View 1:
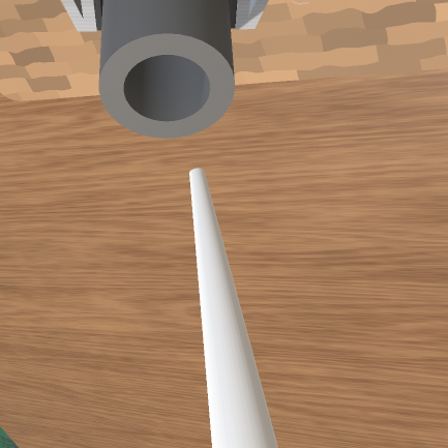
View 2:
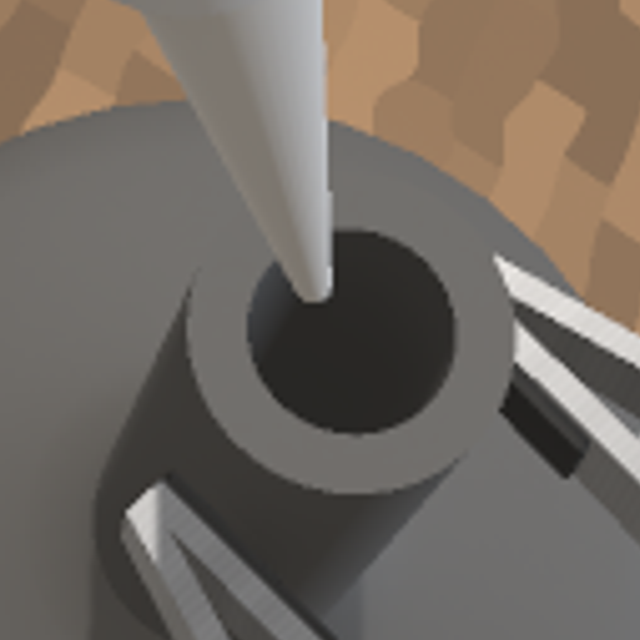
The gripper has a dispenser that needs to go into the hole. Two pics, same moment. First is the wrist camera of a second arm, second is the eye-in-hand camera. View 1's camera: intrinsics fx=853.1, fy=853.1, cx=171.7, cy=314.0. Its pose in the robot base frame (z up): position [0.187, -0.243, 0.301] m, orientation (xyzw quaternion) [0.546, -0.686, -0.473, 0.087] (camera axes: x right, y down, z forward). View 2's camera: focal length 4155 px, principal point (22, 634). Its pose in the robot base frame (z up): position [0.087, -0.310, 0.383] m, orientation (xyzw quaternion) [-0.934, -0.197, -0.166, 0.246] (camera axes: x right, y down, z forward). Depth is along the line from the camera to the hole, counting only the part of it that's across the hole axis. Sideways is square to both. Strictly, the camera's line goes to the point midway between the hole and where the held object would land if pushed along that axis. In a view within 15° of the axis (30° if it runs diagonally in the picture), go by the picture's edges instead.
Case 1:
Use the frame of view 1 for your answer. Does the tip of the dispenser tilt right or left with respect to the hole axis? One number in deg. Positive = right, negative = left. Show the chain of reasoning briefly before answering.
Tip at (196, 172)
30 mm back along its center line: (239, 420)
If it were straight, that would be at (205, 401)
The difference has a component of 36.1 px right
At about 9.89 px/mm, that's 36.1 / 9.89 = 3.7 mm
Its rear end leans asin(3.7 / 30) = 7° that way, so its tip points left
Answer: -7
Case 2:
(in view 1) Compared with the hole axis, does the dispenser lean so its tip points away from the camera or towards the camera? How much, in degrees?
towards, 13 degrees
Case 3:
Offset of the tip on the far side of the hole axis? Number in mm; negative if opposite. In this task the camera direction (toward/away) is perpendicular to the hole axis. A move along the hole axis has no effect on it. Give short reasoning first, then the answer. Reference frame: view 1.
View 1: tip at (196, 172), hole at (166, 89)
View 2: tip at (313, 284), hole at (352, 331)
Let g be the gap along the axis, d the offset away from view 1's camera, and s the offset to the right in view 1
s ≈ 3.3 mm
In view 1 it looks 9.4 mm out along the axis: 0.67 g + 0.74 d - 0.02 s = 9.4
In view 2 it looks -2.7 mm across the axis (right is positive): -0.97 d - 0.23 s = -2.7
Solving: g = 11.9 mm, d = 2.0 mm
Answer: +2.0
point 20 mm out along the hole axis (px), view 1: (168, 215)
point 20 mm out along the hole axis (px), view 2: (422, 222)
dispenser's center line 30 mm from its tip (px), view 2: (245, 42)
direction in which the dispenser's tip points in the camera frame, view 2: [0.16, 0.25, 0.96]
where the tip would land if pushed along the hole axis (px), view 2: (277, 346)
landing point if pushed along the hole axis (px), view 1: (194, 101)
